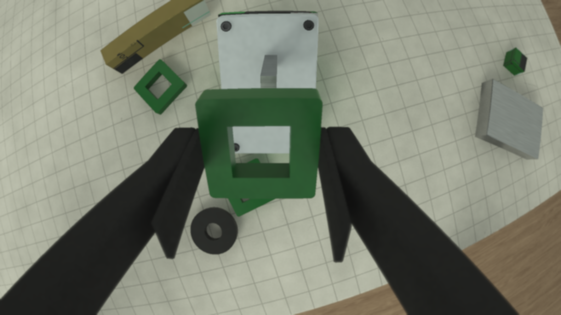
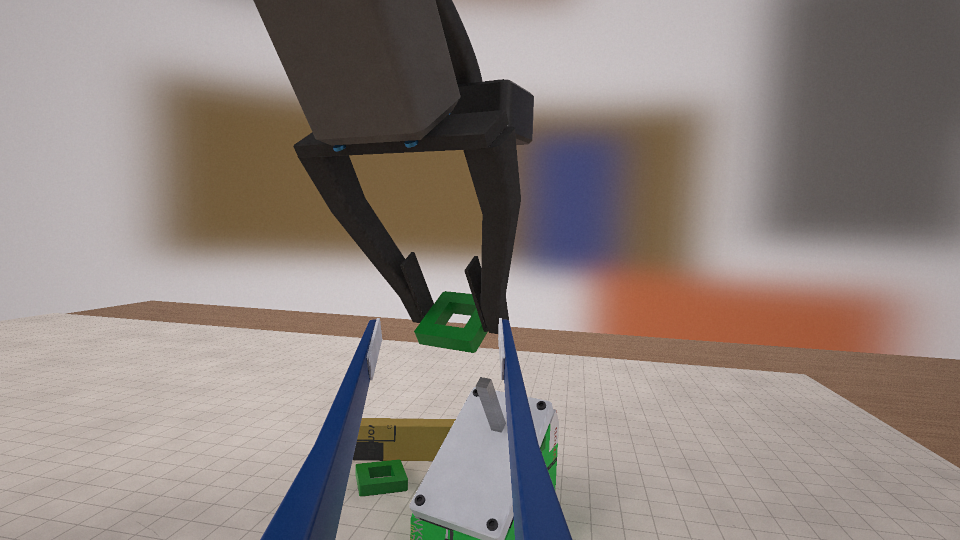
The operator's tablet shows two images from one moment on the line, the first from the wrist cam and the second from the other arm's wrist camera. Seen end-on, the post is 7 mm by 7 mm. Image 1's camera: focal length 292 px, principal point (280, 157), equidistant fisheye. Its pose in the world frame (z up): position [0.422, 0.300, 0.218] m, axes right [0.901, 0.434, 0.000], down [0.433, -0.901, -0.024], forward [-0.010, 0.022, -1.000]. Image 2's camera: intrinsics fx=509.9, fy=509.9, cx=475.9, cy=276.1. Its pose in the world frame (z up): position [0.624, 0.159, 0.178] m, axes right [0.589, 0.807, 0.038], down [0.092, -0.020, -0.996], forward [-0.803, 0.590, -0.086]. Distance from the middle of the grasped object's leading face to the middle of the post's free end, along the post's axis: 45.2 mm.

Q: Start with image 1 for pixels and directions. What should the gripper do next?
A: It's lined up and straight, so guide it straight on.
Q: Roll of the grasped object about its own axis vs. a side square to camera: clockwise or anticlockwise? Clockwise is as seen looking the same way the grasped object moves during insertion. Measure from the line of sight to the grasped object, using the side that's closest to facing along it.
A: anticlockwise
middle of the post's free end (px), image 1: (268, 83)
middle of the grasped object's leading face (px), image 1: (261, 139)
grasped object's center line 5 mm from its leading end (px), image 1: (260, 148)
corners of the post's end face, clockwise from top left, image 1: (260, 76), (276, 76), (276, 91), (260, 91)
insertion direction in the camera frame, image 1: [0.00, -0.55, 0.84]
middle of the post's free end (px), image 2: (483, 382)
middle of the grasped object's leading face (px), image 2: (460, 326)
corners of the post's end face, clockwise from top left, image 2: (480, 376), (491, 378), (486, 388), (475, 386)
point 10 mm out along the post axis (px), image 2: (479, 370)
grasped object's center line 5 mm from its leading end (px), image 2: (457, 318)
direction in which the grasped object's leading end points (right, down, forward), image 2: [0.23, 0.79, 0.57]
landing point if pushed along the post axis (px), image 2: (481, 385)
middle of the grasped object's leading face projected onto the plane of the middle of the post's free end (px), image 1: (267, 88)
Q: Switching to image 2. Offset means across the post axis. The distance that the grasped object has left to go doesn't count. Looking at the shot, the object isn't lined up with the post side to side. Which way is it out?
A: Left
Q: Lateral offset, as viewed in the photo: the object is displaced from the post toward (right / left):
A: Left
